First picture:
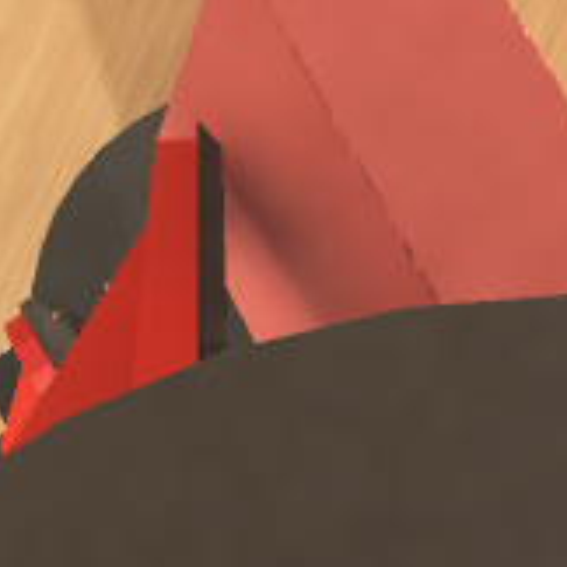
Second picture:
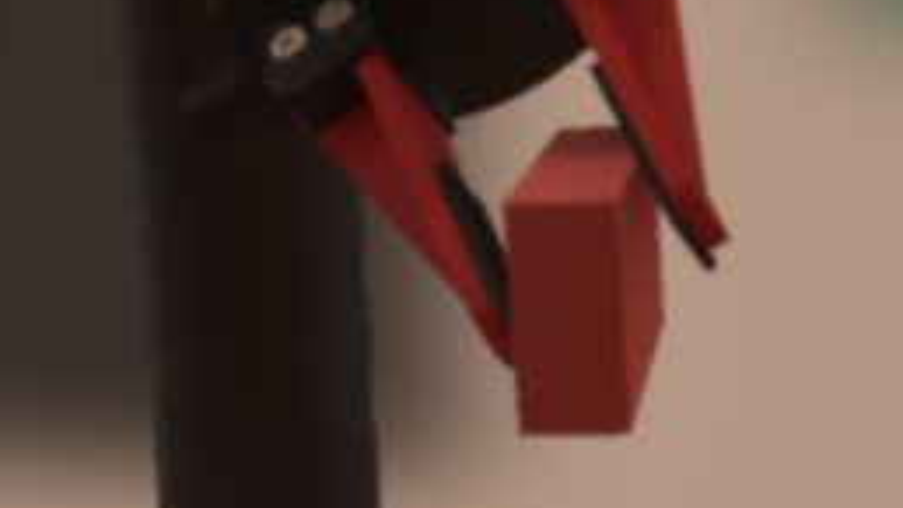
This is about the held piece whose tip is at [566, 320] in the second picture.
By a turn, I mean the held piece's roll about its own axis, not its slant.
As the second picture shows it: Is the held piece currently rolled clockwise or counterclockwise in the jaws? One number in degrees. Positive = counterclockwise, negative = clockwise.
-29
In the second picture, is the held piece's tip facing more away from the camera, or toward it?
Toward
